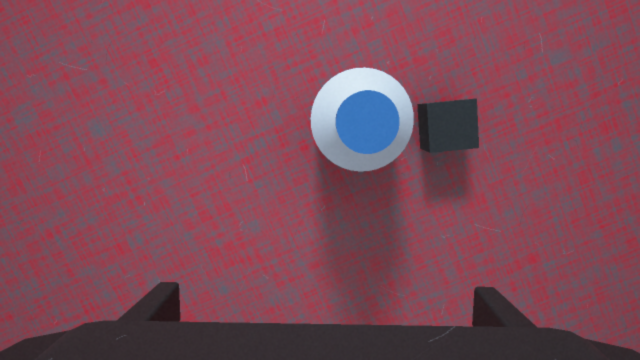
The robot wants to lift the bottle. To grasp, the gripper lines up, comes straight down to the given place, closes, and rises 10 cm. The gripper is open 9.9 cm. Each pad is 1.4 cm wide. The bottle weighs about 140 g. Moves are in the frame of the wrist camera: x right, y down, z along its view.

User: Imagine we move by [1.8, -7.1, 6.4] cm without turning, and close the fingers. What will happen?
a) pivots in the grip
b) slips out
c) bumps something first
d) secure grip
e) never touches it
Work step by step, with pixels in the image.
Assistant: Open fingertips: [258, 118] and [465, 120]
Their height above the table: 9.3 cm
Way in: clear.
The fingers overlap it by 1.8 cm from their tips.
Width at the pads: 2.7 cm
Once gripped, the pads press on it head-on.
Weight: about 140 g
Center of mass: [358, 119], 0.1 cm horizontally from the middle of where it's gripped
The pads can hold that.
Answer: d

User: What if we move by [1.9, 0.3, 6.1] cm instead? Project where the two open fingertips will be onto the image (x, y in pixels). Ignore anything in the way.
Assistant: [258, 273] and [469, 276]

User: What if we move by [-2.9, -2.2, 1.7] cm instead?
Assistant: [116, 230] and [379, 234]
